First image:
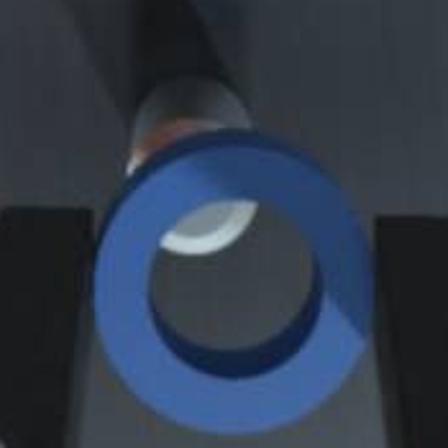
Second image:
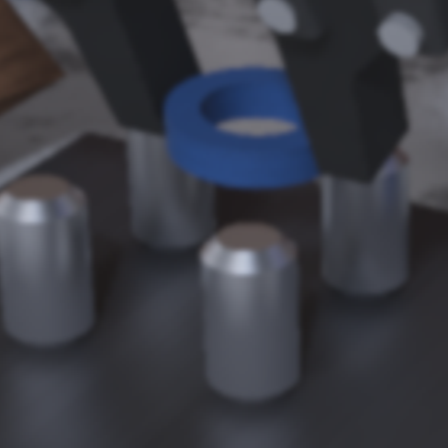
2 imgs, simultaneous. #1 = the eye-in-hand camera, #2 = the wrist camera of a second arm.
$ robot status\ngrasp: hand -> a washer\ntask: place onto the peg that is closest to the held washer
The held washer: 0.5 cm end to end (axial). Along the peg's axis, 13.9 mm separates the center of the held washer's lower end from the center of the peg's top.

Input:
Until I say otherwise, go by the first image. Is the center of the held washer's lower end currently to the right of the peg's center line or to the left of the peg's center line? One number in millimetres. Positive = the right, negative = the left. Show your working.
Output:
Leading end at (229, 264), peg at (192, 192)
Gap along the axis ≈ 13.9 mm
Pushed straight on, it lands at (225, 210)
Its miss has a component of 32.2 px to the right
Scale that way ≈ 11.11 px/mm
Offset = 32.2 / 11.11 = 2.9 mm
So: 2.9
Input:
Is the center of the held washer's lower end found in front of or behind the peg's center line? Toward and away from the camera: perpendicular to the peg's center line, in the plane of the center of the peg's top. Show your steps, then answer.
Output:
The first image: leading end at (229, 264), peg at (192, 192)
The second image: leading end at (257, 144), peg at (248, 237)
Let g be the gap along the axis, d the offset away from the first image's camera, and s the offset to the right in the first image
s ≈ 2.9 mm
In the first image it looks 5.4 mm out along the axis: 0.28 g + 0.96 d - 0.03 s = 5.4
In the second image it looks 11.1 mm out along the axis: 0.9 g - 0.37 d - 0.24 s = 11.1
Solving: g = 13.8 mm, d = 1.7 mm
So: Behind
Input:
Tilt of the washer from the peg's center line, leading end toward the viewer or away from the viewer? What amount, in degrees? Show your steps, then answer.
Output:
Leading end at (229, 264)
10 mm back along its center line: (242, 317)
If it were straight, that would be at (232, 310)
The difference has a component of 6.9 px away from the viewer
At about 13.98 px/mm, that's 6.9 / 13.98 = 0.5 mm
Its tail end leans asin(0.5 / 10) = 3° that way, so its leading end points toward the viewer
So: 3° toward
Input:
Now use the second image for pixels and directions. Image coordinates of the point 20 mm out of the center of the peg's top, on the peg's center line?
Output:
(242, 88)
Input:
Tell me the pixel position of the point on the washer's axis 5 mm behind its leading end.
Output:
(257, 107)
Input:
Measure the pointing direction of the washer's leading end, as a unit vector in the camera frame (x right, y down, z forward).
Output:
[-0.05, 0.82, 0.56]
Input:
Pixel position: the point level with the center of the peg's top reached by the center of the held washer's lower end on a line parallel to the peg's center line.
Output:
(260, 247)
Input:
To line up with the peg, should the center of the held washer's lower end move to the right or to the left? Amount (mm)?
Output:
1.5 mm left
